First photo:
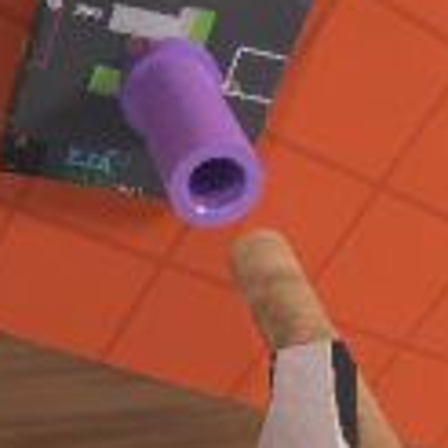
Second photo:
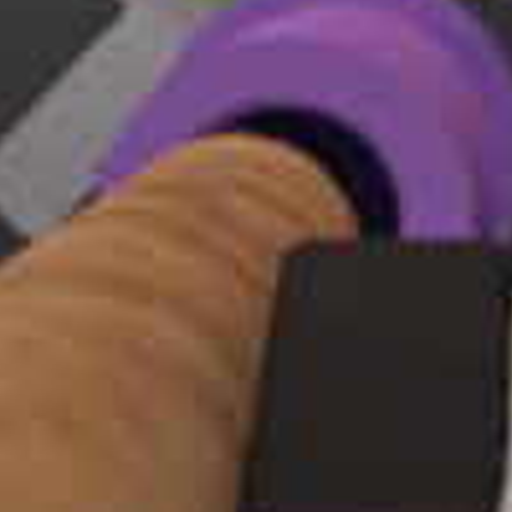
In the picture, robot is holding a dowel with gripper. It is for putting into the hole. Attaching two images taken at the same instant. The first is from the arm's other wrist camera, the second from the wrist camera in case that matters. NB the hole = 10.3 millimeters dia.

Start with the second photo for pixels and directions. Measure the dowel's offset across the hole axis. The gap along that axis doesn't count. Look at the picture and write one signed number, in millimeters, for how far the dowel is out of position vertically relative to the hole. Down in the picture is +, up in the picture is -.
-1 mm

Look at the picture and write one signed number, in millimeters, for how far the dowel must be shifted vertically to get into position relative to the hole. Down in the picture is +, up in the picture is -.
+1 mm

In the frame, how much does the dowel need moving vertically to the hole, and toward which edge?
1 mm, toward the bottom edge
